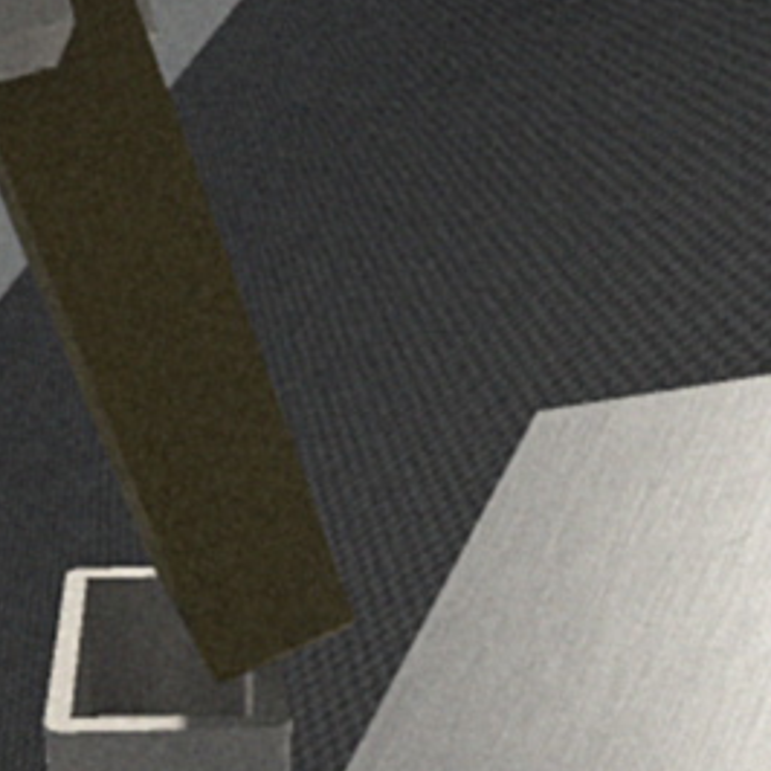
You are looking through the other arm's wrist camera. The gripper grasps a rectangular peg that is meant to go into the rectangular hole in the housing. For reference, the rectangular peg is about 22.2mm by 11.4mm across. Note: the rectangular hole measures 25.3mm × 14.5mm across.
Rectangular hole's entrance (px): (166, 638)
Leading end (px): (248, 601)
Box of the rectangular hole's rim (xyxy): [69, 574, 266, 718]
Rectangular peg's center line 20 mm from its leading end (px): (164, 383)
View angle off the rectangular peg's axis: 62.1°
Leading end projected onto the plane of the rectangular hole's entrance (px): (248, 638)
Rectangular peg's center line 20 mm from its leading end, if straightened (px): (249, 364)
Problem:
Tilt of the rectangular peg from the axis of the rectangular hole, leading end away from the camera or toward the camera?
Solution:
Away
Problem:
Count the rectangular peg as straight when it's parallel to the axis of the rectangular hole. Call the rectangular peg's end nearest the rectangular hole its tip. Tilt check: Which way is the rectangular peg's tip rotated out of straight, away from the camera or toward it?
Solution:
The tip is rotated 3.6° away from the camera.
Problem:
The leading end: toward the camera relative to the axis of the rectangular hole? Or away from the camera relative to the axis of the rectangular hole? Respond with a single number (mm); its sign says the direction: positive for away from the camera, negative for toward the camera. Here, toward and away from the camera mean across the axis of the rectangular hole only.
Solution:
0
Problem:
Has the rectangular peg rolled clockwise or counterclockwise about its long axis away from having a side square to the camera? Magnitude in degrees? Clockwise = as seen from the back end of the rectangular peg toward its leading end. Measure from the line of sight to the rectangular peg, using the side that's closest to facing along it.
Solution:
Counterclockwise, 6.1°
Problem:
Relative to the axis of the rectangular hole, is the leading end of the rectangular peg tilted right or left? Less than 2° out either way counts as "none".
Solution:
Right
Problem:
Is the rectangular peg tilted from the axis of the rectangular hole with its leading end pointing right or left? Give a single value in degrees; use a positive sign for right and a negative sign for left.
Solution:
18.9
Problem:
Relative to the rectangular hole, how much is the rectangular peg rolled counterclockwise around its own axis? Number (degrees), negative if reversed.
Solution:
11.9
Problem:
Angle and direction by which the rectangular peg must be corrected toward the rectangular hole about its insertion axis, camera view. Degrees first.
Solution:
11.9° clockwise
